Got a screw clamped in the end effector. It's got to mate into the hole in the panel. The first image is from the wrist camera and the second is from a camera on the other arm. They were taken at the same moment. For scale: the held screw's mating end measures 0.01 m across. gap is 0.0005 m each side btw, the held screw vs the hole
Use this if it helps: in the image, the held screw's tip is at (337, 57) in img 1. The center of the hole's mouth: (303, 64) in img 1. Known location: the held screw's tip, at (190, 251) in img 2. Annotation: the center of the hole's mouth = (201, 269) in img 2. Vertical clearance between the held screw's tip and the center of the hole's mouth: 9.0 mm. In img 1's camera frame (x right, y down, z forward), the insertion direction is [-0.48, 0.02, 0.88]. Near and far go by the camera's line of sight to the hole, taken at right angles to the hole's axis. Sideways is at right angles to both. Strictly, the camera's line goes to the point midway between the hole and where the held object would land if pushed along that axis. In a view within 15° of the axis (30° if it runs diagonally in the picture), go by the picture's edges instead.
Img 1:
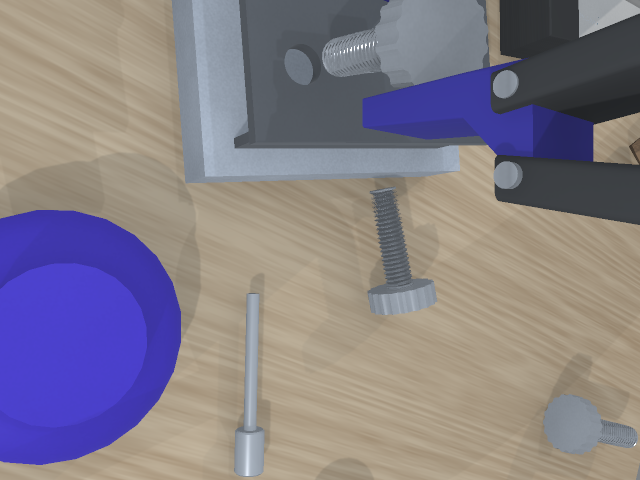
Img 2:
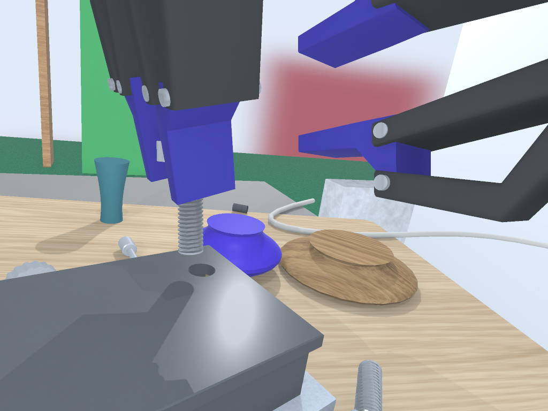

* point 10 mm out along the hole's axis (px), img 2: (203, 247)
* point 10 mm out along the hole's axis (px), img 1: (320, 54)
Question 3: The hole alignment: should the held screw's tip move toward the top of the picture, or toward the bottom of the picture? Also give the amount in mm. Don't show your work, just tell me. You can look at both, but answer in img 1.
up, 2.9 mm
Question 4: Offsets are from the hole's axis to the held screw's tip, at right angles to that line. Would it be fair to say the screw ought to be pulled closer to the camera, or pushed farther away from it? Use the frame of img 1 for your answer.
pulled
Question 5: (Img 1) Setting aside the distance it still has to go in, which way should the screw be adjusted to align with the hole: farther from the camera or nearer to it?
Nearer
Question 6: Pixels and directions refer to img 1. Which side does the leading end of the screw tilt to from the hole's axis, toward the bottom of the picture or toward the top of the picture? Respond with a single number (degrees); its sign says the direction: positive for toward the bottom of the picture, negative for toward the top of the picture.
-9
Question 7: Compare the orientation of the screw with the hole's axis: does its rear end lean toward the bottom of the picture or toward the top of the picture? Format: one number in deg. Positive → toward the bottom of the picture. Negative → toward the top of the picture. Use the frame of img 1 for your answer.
9
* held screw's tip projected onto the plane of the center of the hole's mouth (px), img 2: (189, 272)
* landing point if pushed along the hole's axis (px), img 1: (320, 66)
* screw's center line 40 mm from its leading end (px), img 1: (436, 38)
